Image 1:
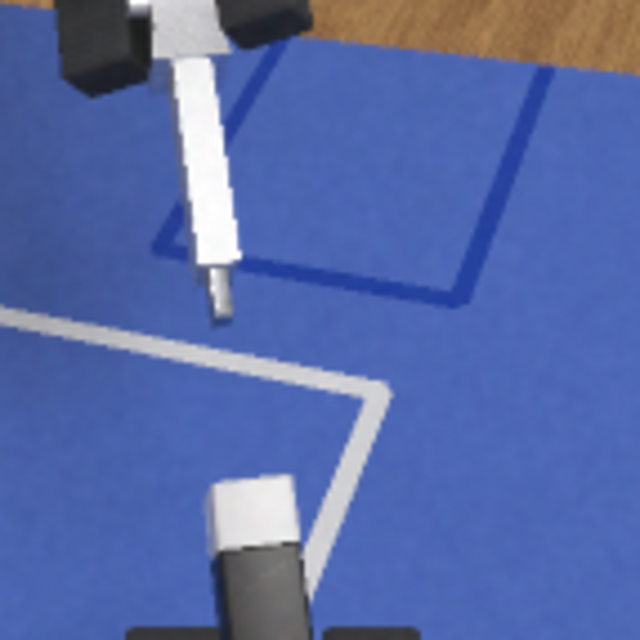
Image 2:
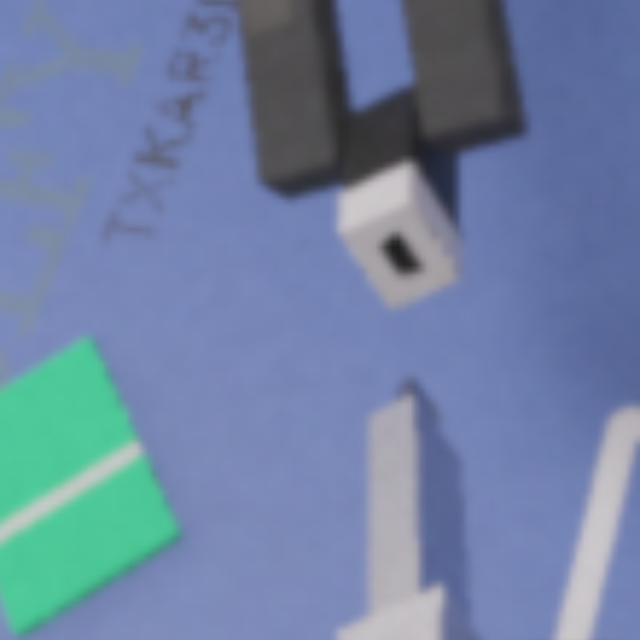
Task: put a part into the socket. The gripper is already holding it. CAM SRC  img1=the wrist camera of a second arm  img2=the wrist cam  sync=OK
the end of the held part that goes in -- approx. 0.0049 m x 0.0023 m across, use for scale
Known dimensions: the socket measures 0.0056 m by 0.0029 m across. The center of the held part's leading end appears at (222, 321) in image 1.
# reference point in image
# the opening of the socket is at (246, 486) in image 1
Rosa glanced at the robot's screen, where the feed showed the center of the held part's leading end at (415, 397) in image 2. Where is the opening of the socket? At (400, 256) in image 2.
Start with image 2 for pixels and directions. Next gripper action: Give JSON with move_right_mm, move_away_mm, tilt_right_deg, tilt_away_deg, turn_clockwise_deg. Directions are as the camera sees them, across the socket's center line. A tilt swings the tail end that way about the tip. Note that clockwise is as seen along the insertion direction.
{"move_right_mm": -1.8, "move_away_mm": -3.0, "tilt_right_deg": -2, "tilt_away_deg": -2, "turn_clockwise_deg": 2}
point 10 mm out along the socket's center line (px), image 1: (234, 392)
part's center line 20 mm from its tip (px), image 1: (199, 157)
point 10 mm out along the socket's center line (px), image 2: (398, 314)
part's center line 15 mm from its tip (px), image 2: (418, 510)
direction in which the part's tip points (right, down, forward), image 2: [0.01, -0.44, 0.90]
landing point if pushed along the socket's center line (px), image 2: (417, 281)
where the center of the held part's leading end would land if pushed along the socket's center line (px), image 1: (242, 491)
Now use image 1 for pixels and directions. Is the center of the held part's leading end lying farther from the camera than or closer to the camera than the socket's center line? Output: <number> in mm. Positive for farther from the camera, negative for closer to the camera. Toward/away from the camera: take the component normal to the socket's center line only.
3.4
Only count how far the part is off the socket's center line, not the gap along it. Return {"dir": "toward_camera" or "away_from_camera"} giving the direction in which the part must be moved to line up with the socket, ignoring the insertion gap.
{"dir": "toward_camera"}
